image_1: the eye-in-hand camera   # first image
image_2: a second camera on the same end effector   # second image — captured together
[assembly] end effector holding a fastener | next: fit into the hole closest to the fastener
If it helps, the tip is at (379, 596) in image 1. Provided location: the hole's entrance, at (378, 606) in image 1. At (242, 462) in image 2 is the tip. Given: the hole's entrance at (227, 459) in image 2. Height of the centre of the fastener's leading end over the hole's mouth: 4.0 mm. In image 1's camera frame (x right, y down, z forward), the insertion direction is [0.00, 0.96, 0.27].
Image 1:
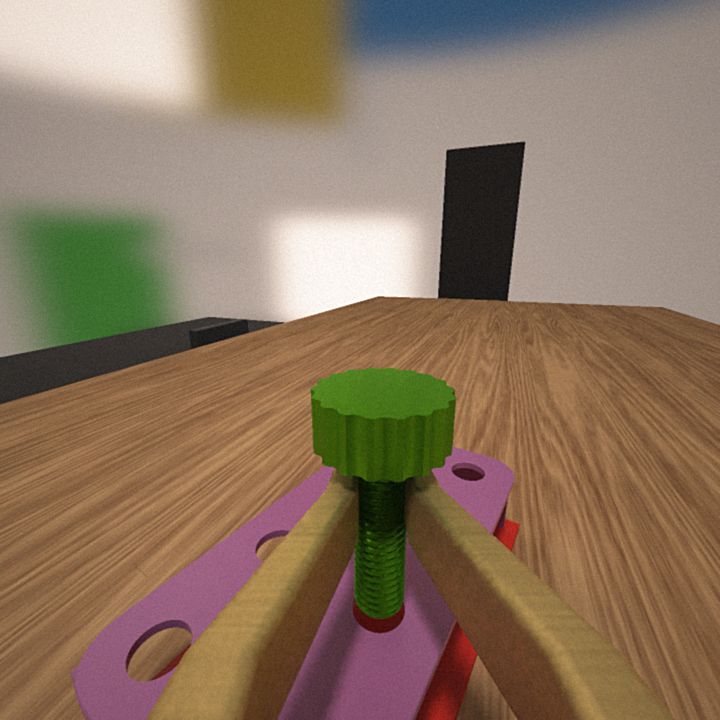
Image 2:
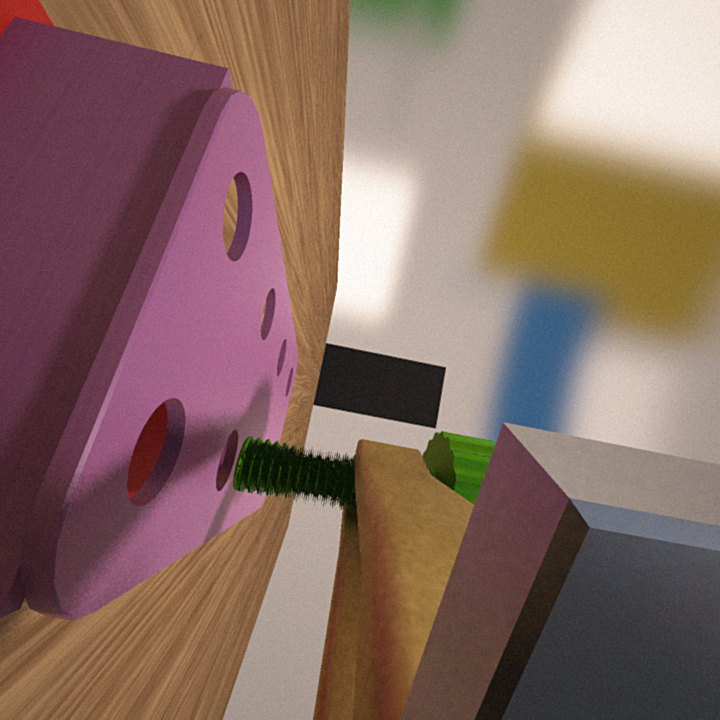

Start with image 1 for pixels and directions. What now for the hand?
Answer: It's lined up and straight, so guide it straight in.
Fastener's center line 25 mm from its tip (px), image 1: (380, 532)
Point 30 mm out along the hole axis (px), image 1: (379, 529)
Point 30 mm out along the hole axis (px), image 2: (331, 478)
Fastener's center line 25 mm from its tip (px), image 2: (328, 478)
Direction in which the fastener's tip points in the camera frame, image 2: [-0.98, -0.19, -0.05]
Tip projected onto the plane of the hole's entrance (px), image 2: (228, 459)
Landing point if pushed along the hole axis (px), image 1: (379, 606)

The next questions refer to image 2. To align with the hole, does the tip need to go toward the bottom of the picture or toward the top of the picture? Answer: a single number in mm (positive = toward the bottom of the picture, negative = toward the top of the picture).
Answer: -0.1
